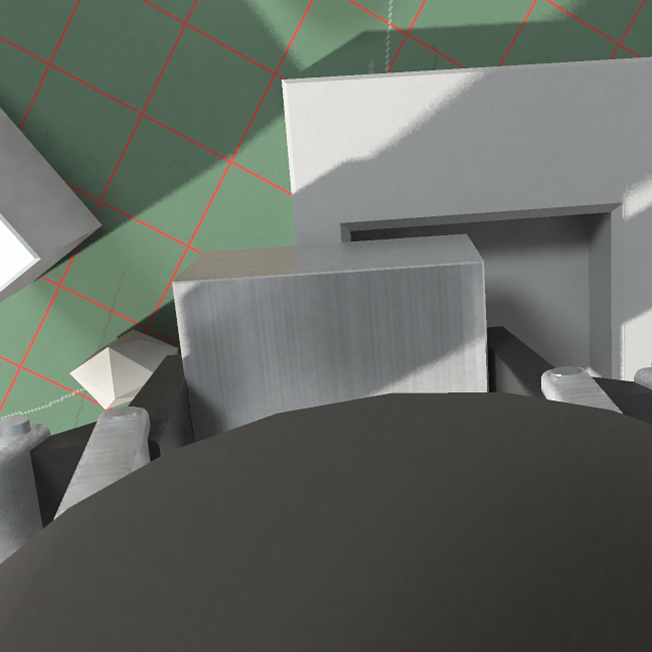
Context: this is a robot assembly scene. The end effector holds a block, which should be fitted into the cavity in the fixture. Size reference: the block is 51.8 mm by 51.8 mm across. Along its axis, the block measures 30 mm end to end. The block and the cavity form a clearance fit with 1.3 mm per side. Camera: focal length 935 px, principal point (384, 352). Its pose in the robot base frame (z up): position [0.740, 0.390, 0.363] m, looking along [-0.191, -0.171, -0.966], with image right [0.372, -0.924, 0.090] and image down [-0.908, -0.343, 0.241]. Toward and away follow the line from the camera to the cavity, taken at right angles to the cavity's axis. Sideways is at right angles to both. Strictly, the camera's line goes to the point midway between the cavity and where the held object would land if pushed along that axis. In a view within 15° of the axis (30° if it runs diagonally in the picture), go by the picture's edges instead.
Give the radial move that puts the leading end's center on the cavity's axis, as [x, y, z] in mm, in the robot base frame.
[13.1, -27.6, 0.0]

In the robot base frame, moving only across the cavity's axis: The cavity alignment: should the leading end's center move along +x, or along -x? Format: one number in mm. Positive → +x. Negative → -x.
13.1

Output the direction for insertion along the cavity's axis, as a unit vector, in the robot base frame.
[0.00, 0.00, -1.00]

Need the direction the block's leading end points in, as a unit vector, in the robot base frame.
[0.06, -0.06, -1.00]

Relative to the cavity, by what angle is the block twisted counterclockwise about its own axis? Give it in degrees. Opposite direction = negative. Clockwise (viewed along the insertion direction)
0

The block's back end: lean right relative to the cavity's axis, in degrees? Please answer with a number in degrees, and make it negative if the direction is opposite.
-5

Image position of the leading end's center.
(345, 368)

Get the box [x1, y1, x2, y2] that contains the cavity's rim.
[350, 213, 614, 484]

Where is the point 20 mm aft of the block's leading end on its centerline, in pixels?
(342, 400)

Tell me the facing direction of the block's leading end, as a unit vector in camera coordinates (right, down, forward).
[-0.01, -0.27, 0.96]

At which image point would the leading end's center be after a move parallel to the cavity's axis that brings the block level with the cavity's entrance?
(344, 363)
